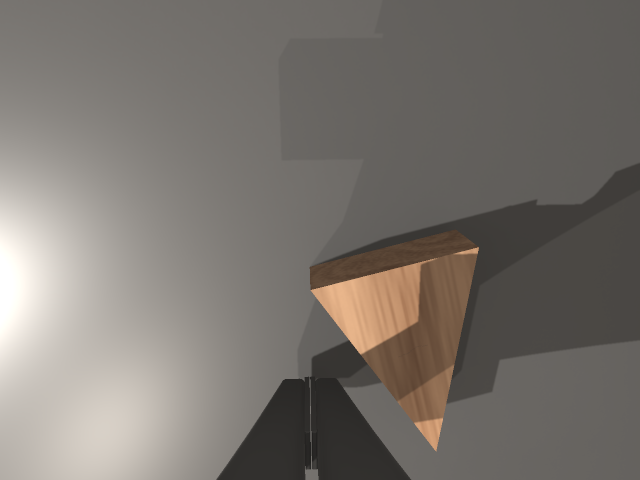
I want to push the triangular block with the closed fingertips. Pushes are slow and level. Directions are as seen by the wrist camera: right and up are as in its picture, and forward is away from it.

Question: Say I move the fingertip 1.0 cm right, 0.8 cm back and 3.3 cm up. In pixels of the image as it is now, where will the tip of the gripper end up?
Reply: [345, 289]

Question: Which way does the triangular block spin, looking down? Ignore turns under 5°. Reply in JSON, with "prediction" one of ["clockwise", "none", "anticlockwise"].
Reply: {"prediction": "clockwise"}

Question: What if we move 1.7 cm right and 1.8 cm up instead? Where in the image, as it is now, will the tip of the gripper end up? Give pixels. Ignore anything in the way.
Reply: [365, 333]

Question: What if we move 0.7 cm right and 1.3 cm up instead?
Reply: [333, 350]
